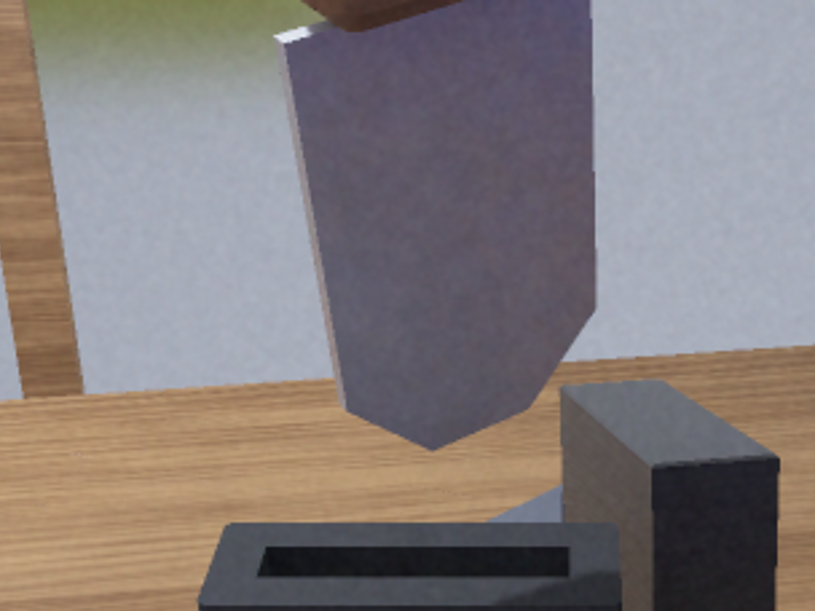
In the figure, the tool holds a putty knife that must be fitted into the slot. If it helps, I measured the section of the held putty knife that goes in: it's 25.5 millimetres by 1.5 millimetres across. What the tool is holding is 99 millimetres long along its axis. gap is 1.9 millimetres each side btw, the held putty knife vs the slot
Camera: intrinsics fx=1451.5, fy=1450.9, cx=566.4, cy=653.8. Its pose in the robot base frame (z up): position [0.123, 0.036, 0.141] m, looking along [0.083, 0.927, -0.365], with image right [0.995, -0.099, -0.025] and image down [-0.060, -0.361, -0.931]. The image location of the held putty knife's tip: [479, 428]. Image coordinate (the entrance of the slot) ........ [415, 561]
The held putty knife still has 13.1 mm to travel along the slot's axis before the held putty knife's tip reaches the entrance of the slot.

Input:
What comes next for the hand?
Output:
Swing the putty knife's back end 3° to the right and 10° further from the camera, pivoting on its tip. Twist it 35° clockwise, as seen from its back end. Shift the putty knife 6.5 mm to the left and 1.3 mm nearer to the camera. Then push it straight in.
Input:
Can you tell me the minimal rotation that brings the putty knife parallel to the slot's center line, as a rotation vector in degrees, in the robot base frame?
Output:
[-10, 3, 1]
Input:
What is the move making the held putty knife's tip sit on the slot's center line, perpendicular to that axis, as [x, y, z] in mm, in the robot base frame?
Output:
[-6.5, -1.3, -0.3]
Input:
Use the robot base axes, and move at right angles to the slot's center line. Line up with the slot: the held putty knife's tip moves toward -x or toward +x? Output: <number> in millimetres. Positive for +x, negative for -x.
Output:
-6.5
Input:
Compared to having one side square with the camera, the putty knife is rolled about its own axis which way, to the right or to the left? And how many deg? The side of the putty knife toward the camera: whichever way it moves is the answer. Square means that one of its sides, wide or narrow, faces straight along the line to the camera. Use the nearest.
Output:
Right, 29°
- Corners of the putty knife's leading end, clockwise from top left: [428, 447], [524, 405], [528, 409], [432, 451]
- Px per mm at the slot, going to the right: 10.6
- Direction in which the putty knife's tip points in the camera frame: [0.03, 0.69, 0.72]
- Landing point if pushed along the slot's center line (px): [483, 551]
